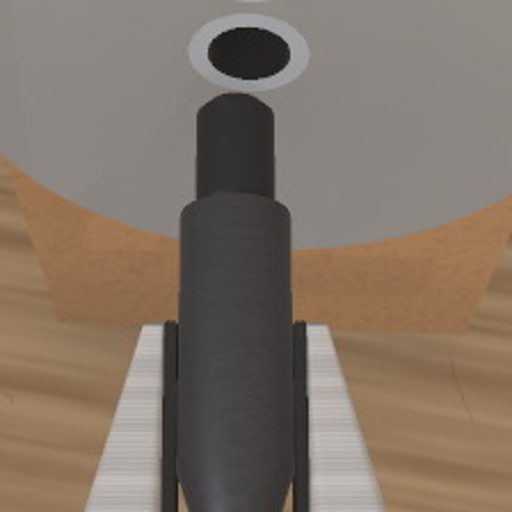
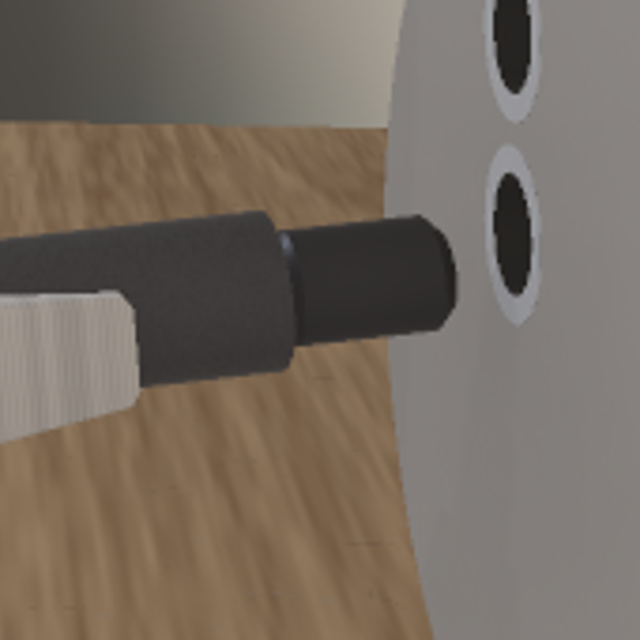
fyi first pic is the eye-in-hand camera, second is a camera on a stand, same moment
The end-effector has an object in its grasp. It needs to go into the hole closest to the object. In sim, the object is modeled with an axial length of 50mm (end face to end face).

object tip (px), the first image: (235,106)
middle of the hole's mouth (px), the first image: (249,54)
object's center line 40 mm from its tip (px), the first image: (235,442)
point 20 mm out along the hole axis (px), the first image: (243,205)
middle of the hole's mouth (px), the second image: (512,234)
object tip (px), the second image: (444,271)
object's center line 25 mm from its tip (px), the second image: (133,306)
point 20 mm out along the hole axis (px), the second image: (261,236)
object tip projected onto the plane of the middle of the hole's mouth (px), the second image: (507,270)
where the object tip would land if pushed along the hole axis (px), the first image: (236,70)

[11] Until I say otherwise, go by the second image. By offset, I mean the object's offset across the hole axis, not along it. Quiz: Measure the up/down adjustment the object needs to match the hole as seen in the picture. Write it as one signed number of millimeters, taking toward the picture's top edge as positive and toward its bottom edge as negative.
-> +3 mm

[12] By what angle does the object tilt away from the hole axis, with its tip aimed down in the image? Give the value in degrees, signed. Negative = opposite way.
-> -5

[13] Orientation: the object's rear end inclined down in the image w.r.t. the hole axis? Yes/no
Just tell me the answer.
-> yes

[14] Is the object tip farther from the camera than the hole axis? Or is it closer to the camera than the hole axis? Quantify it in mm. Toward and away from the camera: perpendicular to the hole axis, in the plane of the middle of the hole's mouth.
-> farther, 2 mm

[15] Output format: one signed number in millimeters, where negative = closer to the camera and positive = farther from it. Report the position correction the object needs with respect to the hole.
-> -2

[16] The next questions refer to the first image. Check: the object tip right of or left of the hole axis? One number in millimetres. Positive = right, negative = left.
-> -1

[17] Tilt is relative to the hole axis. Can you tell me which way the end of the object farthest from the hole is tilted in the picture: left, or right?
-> Right

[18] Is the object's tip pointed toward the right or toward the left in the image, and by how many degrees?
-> Toward the left, 2°
